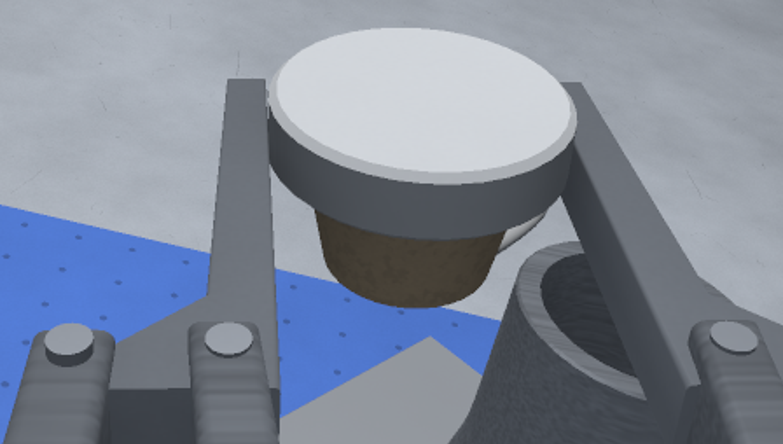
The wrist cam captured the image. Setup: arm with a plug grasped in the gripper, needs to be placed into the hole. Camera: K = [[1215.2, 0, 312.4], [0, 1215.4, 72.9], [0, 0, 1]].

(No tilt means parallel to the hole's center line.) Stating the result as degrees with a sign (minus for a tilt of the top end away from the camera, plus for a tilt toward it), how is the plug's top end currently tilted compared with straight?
+4°
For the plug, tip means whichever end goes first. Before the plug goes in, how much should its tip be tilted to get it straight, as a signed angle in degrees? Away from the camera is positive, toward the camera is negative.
-4°
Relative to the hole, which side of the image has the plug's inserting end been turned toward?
Right
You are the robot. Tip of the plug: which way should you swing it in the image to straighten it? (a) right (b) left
b
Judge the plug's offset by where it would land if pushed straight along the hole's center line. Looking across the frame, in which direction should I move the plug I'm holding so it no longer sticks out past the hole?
To the right.
